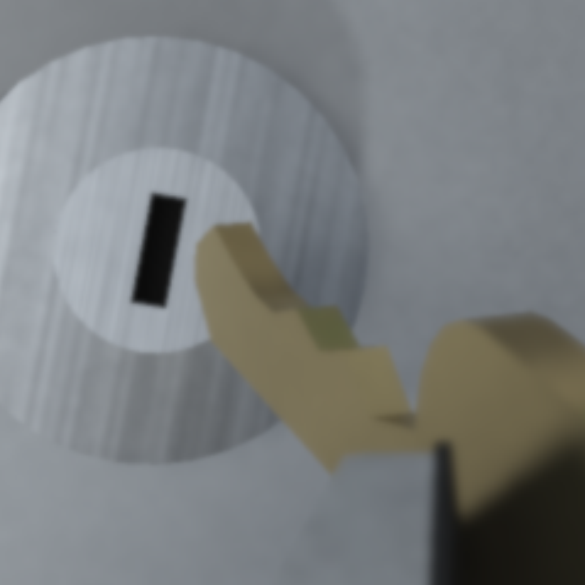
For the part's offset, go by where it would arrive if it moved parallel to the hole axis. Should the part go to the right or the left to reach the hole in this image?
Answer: The left

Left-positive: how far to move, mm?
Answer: 0.7 mm

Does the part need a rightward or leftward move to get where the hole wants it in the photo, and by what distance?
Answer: Leftward, 0.7 mm

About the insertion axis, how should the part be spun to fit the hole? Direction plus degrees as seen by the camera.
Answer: CW 13.3°

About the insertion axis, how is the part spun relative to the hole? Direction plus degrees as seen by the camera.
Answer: CCW 13.3°

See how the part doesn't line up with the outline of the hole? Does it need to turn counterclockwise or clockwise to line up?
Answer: clockwise

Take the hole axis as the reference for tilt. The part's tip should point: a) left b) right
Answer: b

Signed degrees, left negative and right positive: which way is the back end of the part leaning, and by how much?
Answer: +9.8°

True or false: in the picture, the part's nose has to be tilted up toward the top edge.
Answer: False

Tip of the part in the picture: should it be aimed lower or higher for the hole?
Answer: lower
